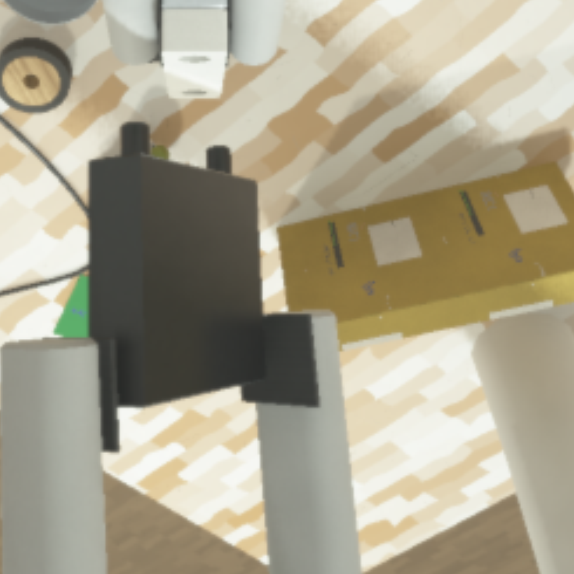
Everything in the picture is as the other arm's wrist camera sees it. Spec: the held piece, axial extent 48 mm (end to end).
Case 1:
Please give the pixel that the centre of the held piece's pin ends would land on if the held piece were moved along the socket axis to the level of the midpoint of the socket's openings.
[180, 75]
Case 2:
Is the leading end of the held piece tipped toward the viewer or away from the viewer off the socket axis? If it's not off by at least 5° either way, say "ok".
ok
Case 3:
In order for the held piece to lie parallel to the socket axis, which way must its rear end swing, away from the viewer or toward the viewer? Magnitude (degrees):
Away, 2°
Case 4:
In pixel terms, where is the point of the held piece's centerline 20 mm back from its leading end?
[182, 239]
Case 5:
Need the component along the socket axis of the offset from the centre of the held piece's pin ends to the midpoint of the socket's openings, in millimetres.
12.2 mm
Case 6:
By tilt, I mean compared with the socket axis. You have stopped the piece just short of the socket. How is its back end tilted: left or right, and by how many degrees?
Right, 2°
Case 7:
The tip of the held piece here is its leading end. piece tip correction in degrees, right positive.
2
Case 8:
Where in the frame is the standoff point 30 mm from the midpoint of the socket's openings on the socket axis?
[194, 227]
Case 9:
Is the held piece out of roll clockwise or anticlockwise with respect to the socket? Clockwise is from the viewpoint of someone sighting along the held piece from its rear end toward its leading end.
Anticlockwise
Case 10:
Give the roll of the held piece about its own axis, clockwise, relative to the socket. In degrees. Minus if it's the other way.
-29
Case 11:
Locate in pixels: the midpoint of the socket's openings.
[194, 77]
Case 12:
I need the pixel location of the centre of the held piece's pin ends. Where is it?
[180, 136]
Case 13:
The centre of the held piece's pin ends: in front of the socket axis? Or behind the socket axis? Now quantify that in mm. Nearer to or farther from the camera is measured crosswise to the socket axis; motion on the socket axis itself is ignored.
Can't tell exactly from this view: somewhere between 9.0 mm in front and 1.0 mm behind. I'd look again from closer, or from another side.
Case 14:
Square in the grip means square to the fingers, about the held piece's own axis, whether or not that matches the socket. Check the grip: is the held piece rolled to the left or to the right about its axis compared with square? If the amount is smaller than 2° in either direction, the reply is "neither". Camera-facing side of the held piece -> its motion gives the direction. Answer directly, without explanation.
Right
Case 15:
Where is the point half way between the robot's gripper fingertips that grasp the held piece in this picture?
[183, 324]
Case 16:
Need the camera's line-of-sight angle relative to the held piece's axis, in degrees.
80°
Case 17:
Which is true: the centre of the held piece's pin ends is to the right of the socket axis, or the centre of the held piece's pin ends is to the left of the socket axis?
Left
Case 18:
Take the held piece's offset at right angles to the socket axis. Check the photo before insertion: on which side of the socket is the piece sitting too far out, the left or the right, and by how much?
The left, 2.9 mm
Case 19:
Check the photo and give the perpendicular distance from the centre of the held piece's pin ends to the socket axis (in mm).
3.3 mm
